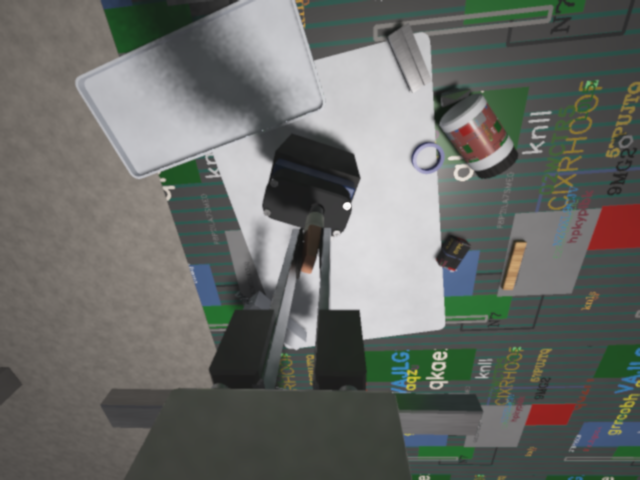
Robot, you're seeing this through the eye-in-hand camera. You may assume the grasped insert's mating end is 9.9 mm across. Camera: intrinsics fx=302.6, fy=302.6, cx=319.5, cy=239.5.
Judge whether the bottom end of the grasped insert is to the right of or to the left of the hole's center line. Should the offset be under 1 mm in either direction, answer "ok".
ok

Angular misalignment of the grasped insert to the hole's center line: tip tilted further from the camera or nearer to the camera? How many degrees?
0.0°

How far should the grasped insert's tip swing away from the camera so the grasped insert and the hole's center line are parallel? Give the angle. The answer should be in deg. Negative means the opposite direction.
0.0

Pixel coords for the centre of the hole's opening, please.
(316, 210)

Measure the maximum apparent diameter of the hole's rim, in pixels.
15

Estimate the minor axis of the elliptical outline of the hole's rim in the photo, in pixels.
14

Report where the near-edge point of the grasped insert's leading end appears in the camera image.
(317, 205)

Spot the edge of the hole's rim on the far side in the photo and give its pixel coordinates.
(315, 217)

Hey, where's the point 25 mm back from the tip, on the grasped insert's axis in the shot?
(314, 225)

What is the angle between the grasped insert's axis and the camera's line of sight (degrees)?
22.0

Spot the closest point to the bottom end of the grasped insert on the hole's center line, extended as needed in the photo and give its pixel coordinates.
(316, 211)

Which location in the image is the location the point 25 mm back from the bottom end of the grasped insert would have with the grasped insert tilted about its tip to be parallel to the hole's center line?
(314, 225)

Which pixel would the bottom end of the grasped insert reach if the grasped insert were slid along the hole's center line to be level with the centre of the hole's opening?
(316, 210)
